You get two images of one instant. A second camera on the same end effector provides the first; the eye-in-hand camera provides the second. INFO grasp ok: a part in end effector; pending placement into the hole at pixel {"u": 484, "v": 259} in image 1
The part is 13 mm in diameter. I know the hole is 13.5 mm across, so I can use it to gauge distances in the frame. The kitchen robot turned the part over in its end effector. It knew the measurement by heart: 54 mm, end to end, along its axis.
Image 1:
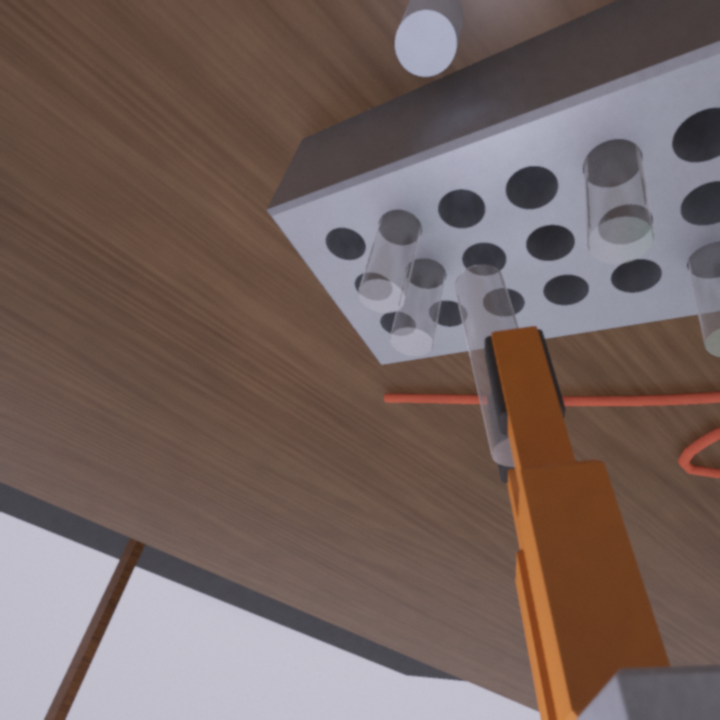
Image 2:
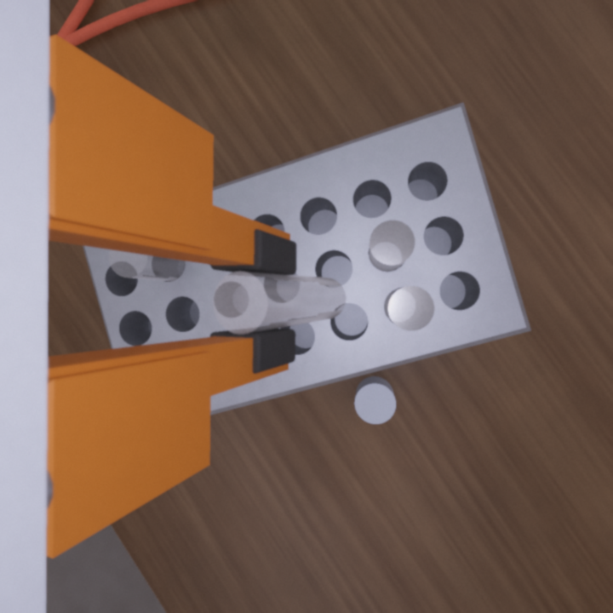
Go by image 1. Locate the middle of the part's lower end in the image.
[478, 281]
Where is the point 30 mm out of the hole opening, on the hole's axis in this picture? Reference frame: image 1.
[475, 332]
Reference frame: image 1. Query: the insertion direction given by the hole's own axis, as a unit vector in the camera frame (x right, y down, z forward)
[0.22, -0.78, 0.58]
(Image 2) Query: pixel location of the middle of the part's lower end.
[327, 298]
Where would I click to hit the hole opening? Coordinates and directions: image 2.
[333, 268]
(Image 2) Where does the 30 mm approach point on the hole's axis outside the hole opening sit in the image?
[326, 262]
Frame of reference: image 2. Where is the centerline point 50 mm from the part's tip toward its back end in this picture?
[248, 302]
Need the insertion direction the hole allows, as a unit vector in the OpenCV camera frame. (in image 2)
[0.14, -0.02, 0.99]
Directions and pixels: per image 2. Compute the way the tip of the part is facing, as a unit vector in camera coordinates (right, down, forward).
[0.39, -0.04, 0.92]
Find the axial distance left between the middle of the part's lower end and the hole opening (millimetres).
20.9 mm
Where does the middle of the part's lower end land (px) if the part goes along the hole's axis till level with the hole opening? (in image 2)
[332, 298]
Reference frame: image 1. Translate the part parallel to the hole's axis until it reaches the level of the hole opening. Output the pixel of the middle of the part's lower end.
[484, 232]
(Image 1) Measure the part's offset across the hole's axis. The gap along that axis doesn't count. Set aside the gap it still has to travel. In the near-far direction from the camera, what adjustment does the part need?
Move it farther from the camera.
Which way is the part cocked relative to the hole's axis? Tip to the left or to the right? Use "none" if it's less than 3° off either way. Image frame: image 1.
left
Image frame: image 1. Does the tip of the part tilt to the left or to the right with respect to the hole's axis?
left
